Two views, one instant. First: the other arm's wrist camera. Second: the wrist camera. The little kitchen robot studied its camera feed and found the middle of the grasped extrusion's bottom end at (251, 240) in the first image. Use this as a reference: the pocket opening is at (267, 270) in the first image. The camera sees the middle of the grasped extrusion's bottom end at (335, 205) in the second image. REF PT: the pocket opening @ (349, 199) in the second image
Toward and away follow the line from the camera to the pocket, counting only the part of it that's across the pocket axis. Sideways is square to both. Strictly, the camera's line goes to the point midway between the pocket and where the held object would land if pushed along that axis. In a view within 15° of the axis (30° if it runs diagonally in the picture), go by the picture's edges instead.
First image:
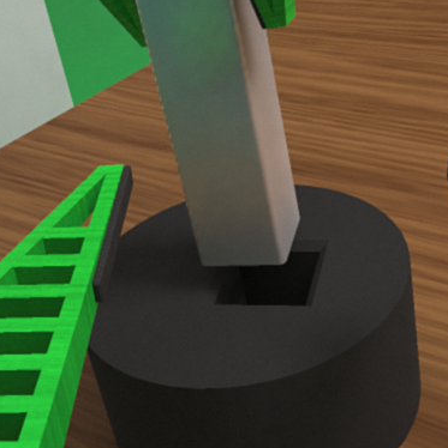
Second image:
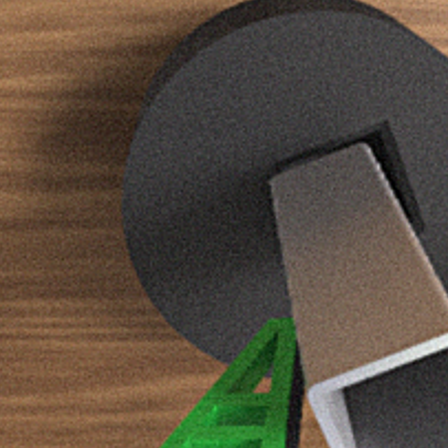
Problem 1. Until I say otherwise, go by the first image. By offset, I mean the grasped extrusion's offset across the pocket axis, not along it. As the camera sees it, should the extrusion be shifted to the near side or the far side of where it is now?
the near side
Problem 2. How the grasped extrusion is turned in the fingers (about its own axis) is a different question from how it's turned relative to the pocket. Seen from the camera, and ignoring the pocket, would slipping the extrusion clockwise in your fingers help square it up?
Yes
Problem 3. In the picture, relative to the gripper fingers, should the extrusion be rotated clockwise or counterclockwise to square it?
It should be rotated clockwise.
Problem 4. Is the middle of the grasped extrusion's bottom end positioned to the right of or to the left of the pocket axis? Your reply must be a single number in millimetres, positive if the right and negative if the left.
-2.2
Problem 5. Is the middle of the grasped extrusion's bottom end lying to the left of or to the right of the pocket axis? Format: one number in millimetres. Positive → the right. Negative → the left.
-2.2
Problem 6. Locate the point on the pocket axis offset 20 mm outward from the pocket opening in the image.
(254, 198)
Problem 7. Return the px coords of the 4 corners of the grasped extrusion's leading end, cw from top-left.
(222, 218), (300, 215), (285, 264), (199, 266)
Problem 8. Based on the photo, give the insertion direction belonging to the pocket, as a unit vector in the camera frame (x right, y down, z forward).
[0.14, 0.88, 0.46]
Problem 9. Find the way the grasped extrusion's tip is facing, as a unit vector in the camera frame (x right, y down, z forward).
[0.16, 0.88, 0.45]
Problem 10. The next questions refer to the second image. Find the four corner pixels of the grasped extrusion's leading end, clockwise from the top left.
(268, 178), (366, 140), (399, 231), (305, 268)
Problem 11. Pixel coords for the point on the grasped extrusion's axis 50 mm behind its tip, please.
(371, 310)
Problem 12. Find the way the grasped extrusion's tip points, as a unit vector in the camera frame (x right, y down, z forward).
[-0.16, -0.40, 0.90]
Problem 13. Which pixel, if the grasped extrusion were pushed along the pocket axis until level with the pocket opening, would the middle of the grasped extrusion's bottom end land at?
(330, 194)
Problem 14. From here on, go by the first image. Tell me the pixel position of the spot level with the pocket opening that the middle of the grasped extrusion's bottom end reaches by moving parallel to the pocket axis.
(256, 264)
